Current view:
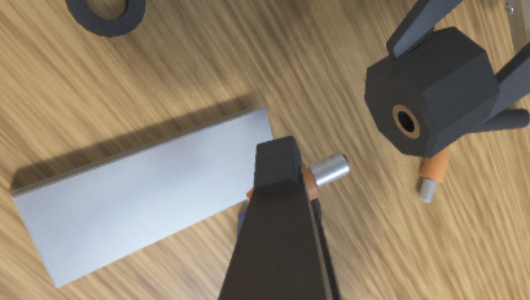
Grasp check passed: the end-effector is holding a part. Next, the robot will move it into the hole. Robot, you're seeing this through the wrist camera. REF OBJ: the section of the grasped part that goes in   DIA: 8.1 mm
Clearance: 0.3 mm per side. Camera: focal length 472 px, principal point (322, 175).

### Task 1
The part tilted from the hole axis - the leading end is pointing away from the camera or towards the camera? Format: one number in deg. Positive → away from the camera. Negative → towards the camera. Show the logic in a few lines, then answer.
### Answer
Leading end at (346, 160)
10 mm back along its center line: (319, 173)
If it were straight, that would be at (322, 176)
The difference has a component of 0.7 px away from the camera
At about 0.89 px/mm, that's 0.7 / 0.89 = 0.8 mm
Its back end leans asin(0.8 / 10) = 5° that way, so its leading end points towards the camera
=> -5
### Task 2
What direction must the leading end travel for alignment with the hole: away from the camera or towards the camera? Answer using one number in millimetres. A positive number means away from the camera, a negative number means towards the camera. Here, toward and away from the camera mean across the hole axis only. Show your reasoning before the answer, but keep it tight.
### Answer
Leading end at (346, 160), hole at (406, 121)
Gap along the axis ≈ 28.0 mm
Pushed straight in, it lands at (409, 119)
Its miss has a component of 3.8 px towards the camera
Scale that way ≈ 1.42 px/mm
Offset = 3.8 / 1.42 = 2.7 mm
=> 2.7
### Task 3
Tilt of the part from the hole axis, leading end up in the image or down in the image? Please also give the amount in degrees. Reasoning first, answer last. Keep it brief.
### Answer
Leading end at (346, 160)
10 mm back along its center line: (319, 173)
If it were straight, that would be at (322, 176)
The difference has a component of 3.9 px up in the image
At about 3.06 px/mm, that's 3.9 / 3.06 = 1.3 mm
Its back end leans asin(1.3 / 10) = 7° that way, so its leading end points down in the image
=> Down, 7°
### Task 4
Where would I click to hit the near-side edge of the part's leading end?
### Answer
(348, 159)
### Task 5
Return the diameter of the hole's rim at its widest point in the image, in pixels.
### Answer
24 px
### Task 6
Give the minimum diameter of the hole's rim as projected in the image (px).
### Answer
12 px
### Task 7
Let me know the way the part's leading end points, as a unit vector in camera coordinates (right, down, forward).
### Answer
[0.88, -0.42, 0.21]
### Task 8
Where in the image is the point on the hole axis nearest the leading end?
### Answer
(343, 162)
